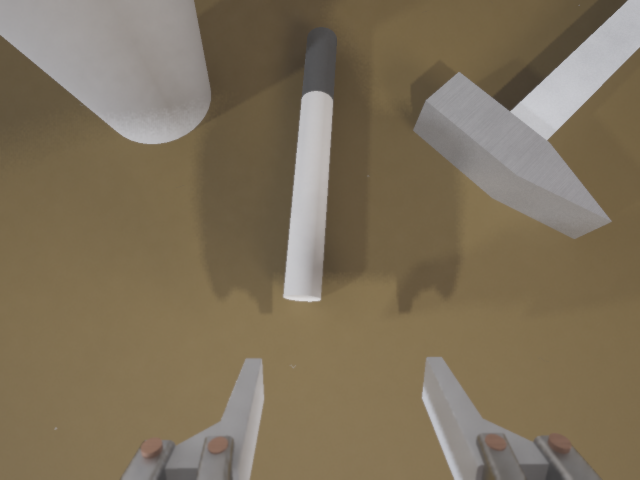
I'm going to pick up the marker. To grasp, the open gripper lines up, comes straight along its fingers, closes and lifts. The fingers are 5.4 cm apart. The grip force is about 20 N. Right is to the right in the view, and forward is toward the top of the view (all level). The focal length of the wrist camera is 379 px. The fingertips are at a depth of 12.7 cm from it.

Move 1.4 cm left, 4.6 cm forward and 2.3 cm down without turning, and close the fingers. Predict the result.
It's held firmly, and lifts cleanly.

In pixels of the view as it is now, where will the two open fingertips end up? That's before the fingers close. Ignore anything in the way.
(242, 262) and (367, 262)

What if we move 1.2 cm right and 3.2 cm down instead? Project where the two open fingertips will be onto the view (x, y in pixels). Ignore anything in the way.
(301, 376) and (431, 374)

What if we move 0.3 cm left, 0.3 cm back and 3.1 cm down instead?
(265, 385) and (396, 383)

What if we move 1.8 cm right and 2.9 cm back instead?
(316, 479) and (489, 476)

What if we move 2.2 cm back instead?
(259, 452) and (429, 450)

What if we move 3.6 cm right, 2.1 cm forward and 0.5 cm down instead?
(365, 317) and (512, 317)

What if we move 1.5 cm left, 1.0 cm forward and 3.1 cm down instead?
(238, 349) and (367, 348)

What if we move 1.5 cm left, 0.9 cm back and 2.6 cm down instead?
(233, 399) and (370, 398)

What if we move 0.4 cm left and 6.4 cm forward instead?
(258, 203) and (398, 203)
